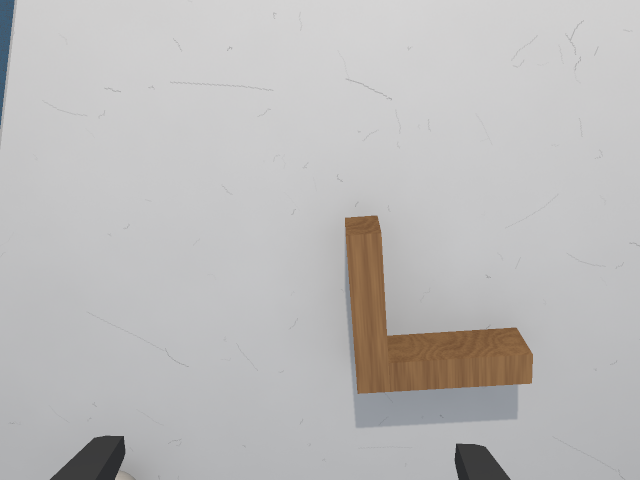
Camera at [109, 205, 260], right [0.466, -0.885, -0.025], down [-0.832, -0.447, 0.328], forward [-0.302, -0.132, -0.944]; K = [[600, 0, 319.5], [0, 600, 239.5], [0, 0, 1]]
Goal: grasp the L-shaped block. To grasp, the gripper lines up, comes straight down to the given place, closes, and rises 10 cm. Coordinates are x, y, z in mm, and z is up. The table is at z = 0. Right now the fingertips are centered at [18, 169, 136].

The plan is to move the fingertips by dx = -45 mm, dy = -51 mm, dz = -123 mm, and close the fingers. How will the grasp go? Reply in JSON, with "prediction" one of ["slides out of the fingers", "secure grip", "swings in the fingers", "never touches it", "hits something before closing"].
{"prediction": "never touches it"}
